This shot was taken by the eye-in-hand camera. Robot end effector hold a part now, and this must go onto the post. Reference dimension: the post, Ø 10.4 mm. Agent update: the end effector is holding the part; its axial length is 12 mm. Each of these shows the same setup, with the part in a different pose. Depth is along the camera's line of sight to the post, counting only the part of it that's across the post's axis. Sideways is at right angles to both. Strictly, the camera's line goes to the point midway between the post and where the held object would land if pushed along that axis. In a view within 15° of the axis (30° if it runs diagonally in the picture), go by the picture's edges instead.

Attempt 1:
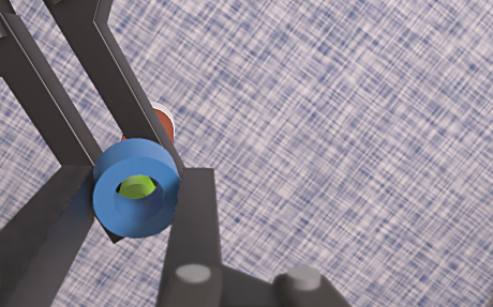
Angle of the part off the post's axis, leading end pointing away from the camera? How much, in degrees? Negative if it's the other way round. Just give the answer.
-3

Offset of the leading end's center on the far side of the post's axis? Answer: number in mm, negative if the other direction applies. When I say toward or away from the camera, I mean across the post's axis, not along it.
-11.2

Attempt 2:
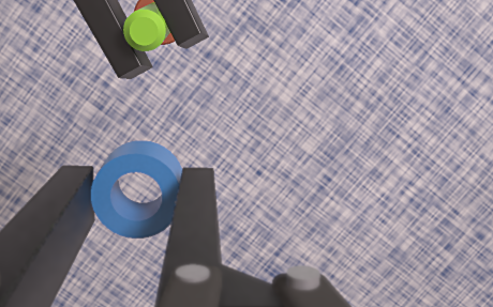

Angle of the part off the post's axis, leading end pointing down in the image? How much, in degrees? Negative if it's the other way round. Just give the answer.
0

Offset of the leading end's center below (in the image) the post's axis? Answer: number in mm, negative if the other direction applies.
33.3

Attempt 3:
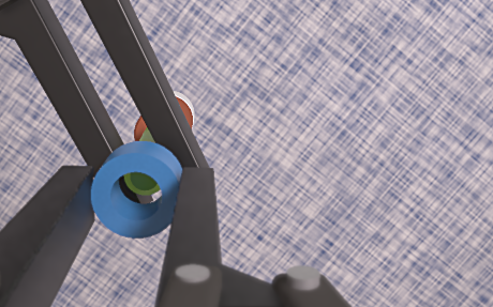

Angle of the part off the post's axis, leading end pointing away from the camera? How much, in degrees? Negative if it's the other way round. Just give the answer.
0

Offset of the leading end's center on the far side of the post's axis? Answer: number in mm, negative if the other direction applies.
-0.2

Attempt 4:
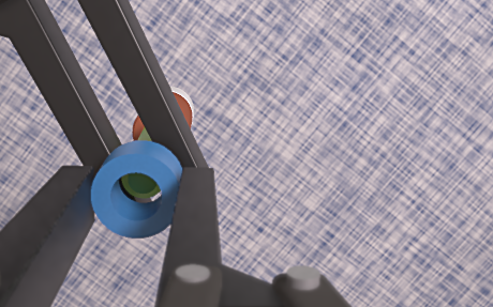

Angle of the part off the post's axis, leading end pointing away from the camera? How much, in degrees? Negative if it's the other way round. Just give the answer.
0

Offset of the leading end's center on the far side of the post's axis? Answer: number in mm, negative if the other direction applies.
0.0
